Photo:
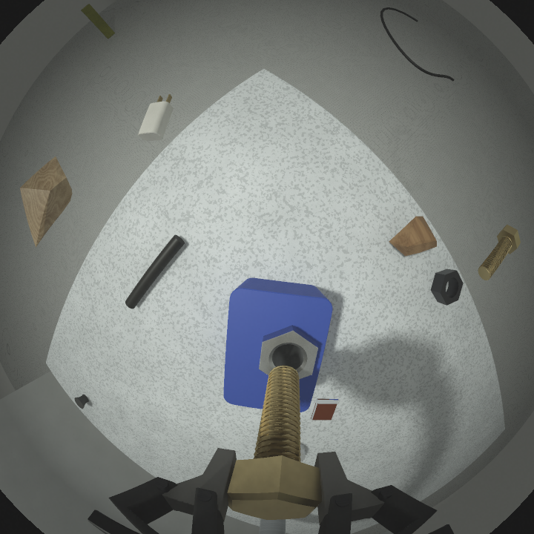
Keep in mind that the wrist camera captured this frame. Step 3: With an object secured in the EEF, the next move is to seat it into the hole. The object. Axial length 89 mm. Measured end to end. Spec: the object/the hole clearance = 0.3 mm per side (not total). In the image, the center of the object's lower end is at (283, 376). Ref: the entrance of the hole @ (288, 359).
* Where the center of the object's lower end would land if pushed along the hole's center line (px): (283, 374)
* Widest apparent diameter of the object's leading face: 28 px
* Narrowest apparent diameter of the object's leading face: 21 px
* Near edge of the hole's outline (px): (287, 345)
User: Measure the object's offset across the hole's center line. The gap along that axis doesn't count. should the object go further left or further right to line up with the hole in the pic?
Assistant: further right
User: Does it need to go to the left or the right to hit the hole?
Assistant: right
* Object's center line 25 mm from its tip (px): (281, 402)
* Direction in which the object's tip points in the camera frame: [0.11, -0.15, 0.98]
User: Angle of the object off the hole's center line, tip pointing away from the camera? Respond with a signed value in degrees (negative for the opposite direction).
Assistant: -4
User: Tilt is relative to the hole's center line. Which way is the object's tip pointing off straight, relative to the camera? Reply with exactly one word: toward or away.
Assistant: toward
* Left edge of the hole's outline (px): (271, 360)
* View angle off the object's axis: 38 degrees
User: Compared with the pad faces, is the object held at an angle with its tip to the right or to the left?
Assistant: Right
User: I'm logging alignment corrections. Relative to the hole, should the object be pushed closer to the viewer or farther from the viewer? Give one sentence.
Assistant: It should be pushed closer to the viewer.
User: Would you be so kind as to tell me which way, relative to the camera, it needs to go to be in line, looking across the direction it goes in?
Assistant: Toward the camera
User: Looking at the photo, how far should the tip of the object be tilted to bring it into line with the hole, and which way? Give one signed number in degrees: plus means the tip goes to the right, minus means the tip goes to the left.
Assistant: -3°
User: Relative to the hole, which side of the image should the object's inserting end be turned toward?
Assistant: Left
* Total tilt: 5 degrees
